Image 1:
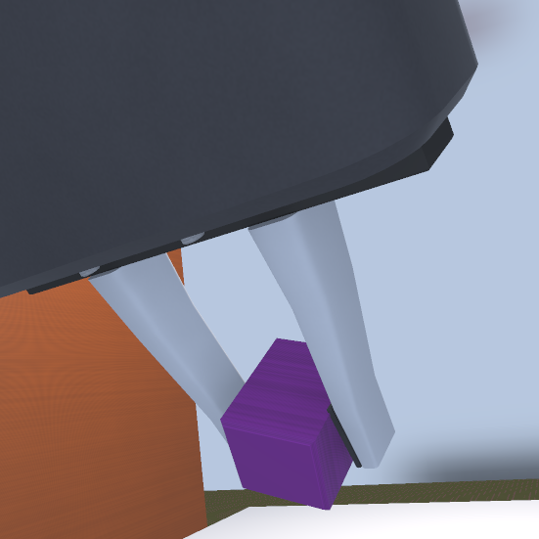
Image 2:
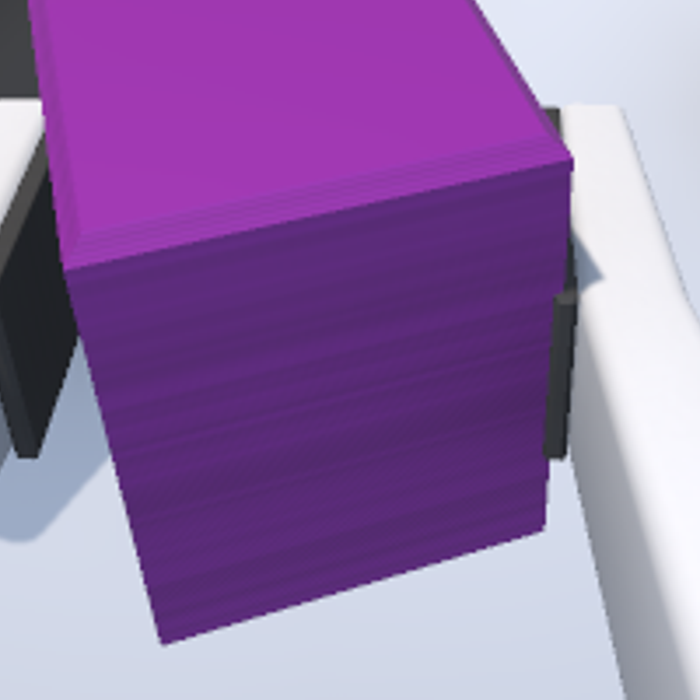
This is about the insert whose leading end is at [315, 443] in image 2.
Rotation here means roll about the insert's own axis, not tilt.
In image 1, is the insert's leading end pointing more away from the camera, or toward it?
toward
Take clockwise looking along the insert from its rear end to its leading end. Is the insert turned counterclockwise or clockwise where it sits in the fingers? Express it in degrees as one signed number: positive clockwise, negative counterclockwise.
-18.8
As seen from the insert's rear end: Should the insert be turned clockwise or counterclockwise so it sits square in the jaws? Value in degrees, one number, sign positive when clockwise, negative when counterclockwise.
18.8
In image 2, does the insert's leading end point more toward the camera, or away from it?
away
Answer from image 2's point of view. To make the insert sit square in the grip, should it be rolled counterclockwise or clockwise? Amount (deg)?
clockwise, 18.8°
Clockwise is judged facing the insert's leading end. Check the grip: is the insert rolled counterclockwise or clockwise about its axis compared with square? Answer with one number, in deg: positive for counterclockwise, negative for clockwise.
-18.8
